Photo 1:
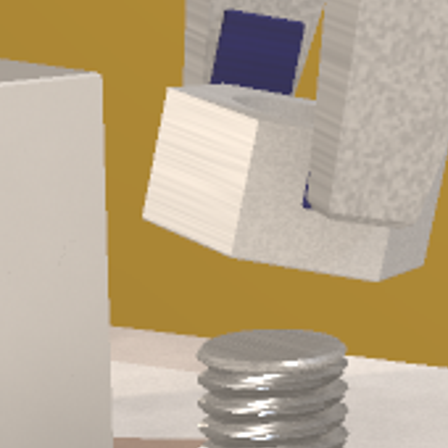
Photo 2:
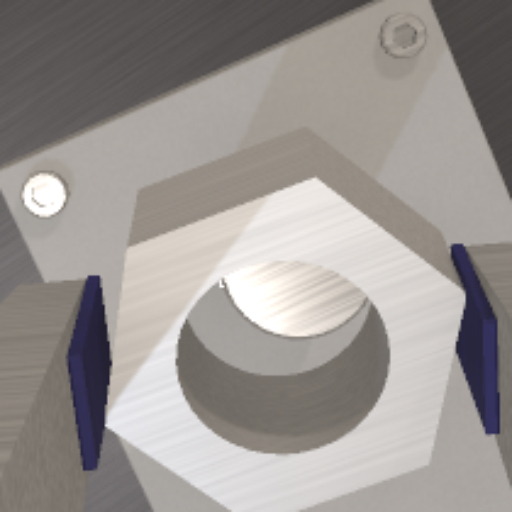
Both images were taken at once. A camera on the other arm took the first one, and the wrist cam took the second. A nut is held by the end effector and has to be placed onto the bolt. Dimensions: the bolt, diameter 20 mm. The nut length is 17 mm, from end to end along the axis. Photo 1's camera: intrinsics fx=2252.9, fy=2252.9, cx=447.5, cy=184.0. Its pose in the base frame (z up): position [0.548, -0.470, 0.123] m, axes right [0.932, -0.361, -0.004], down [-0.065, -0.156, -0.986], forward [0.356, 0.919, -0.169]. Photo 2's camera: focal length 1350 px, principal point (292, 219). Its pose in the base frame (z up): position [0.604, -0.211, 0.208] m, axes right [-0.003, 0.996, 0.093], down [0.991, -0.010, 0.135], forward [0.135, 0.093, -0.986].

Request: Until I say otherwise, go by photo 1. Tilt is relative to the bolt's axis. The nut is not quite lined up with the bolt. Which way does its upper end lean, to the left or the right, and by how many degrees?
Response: To the right, 12°
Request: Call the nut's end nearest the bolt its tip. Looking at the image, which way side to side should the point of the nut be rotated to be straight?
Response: Right
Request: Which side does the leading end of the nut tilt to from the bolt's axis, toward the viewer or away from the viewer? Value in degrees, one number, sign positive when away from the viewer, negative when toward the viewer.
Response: -1
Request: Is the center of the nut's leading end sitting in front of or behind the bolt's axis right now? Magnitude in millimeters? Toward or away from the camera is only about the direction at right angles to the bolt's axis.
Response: 3.5 mm in front
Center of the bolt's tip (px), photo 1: (272, 345)
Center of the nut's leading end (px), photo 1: (284, 243)
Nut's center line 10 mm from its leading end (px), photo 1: (300, 167)
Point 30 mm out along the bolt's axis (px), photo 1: (268, 116)
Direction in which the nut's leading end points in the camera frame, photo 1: [-0.21, 0.97, 0.13]
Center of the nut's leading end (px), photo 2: (277, 290)
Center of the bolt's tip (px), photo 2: (300, 261)
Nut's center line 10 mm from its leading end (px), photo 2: (280, 329)
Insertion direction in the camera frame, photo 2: [-0.09, -0.14, 0.99]
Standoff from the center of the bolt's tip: 14.1 mm
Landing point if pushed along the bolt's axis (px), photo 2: (267, 267)
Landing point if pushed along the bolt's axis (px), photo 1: (286, 351)
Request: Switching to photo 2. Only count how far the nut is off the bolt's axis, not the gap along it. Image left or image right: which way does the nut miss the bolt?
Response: Image left
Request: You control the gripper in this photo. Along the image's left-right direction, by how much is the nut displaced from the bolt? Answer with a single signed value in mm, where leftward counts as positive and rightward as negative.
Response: +3.9 mm
